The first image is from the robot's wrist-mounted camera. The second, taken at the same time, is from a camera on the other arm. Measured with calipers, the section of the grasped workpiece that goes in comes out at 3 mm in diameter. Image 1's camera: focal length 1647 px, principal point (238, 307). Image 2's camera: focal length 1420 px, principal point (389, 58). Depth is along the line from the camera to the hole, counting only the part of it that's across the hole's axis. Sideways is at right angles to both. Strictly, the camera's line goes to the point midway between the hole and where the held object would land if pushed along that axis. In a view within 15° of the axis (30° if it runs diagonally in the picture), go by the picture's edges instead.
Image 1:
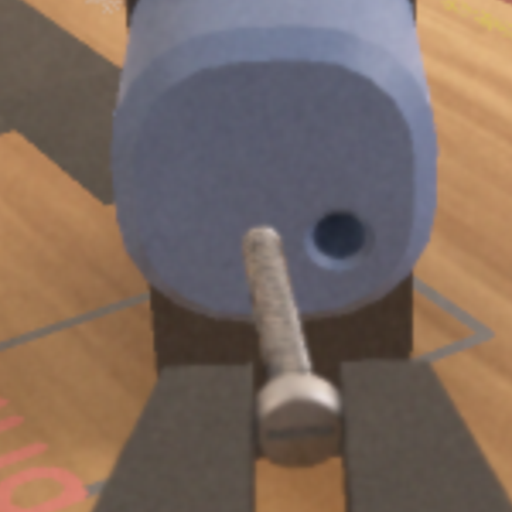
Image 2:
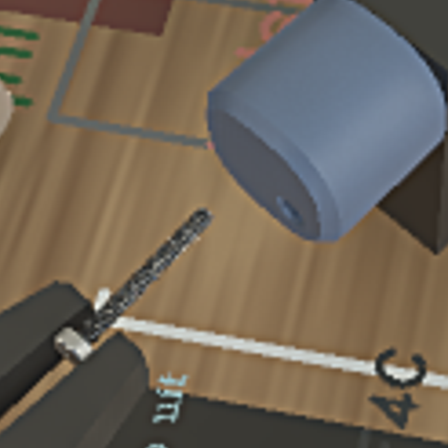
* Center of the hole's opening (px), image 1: (339, 240)
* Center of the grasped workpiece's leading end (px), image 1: (260, 243)
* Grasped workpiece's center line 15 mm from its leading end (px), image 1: (281, 339)
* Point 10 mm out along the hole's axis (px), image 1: (344, 304)
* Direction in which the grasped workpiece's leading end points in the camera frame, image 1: [-0.08, -0.46, 0.88]
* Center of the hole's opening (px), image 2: (290, 212)
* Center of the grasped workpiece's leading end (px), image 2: (206, 214)
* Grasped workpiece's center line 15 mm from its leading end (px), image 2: (131, 290)
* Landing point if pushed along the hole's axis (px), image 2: (257, 168)
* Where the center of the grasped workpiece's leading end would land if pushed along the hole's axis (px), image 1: (261, 183)

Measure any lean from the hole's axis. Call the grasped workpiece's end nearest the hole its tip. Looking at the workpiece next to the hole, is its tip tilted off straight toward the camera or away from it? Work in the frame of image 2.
Its tip is tilted off away from the camera.

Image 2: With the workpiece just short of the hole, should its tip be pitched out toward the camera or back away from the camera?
Out toward the camera

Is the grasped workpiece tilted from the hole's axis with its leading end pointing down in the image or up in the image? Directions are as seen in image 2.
Up
